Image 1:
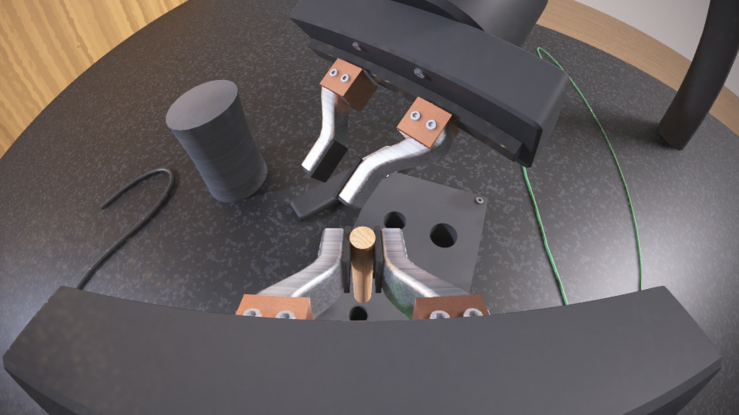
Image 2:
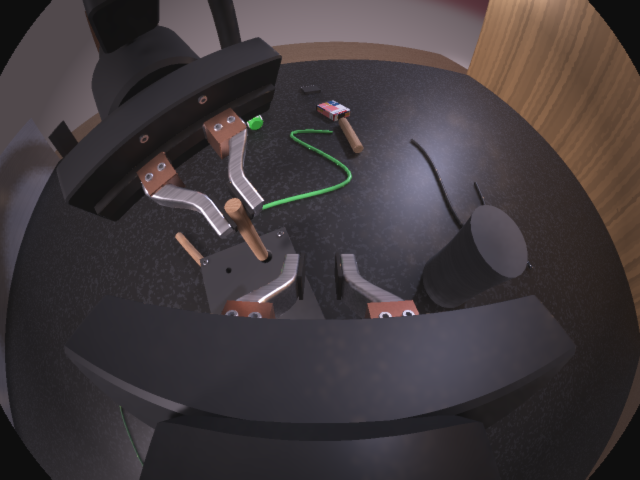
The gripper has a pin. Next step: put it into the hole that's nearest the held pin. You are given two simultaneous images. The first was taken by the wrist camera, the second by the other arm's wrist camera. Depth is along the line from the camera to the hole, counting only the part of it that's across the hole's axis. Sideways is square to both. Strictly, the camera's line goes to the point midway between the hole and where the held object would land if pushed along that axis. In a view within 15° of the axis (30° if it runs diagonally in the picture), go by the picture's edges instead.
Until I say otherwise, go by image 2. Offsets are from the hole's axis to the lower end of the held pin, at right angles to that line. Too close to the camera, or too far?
Too close.

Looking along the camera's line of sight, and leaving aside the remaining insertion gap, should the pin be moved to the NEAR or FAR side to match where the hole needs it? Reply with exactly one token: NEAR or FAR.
FAR

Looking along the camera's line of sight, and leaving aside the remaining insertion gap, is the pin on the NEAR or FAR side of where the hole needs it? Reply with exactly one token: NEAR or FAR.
NEAR

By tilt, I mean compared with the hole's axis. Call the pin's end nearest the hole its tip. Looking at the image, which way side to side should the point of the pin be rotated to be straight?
Left

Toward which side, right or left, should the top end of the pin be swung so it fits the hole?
right

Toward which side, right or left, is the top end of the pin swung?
left
